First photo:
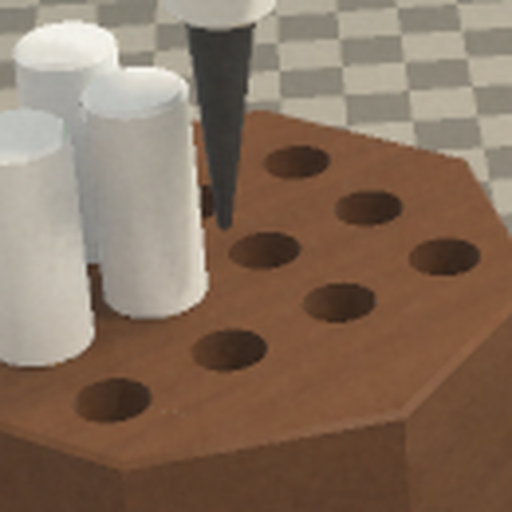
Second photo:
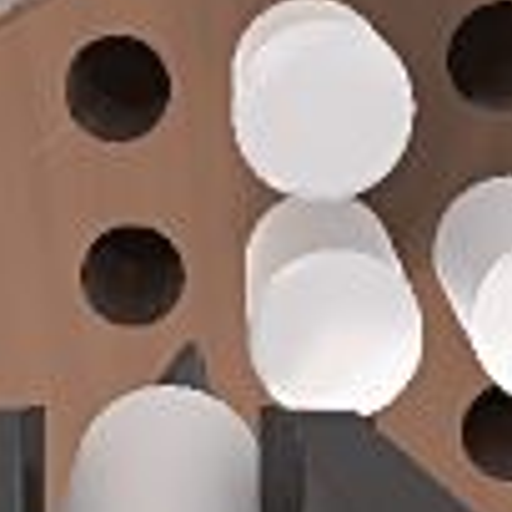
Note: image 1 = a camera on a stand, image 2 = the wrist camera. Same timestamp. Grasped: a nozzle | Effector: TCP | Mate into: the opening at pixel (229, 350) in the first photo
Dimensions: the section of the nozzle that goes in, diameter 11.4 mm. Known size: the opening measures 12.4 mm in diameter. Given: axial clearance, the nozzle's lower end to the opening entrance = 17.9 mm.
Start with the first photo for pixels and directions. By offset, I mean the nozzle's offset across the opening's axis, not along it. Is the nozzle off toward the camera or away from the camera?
away from the camera
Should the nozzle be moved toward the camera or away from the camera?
toward the camera
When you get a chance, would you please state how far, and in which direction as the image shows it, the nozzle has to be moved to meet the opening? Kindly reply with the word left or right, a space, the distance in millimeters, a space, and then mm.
left 1.1 mm
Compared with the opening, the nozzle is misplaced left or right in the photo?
Right
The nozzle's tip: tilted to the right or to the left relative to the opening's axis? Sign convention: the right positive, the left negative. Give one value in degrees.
-3
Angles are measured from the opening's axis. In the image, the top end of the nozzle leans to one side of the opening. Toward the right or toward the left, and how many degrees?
Toward the right, 3°
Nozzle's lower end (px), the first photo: (224, 226)
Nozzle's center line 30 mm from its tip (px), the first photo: (221, 59)
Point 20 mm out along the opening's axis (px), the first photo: (219, 243)
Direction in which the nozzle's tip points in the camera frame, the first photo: [-0.02, 0.88, 0.48]
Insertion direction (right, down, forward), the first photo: [0.04, 0.87, 0.48]
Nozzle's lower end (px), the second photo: (190, 352)
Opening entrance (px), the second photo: (132, 276)
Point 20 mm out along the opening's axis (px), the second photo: (123, 312)
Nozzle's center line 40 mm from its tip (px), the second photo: (169, 477)
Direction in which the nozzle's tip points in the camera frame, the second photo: [0.12, -0.32, 0.94]
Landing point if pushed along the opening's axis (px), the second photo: (193, 316)
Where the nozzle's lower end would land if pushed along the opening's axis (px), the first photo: (233, 320)
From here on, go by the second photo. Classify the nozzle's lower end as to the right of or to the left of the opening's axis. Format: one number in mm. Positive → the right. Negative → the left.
7.3
